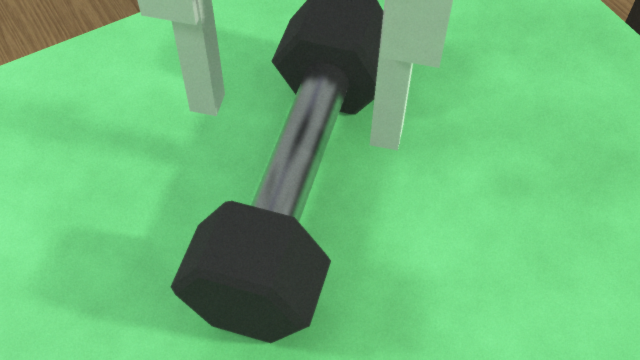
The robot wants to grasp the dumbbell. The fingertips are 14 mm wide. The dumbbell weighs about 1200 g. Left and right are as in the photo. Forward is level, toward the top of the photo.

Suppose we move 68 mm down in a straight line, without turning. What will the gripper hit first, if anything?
The table
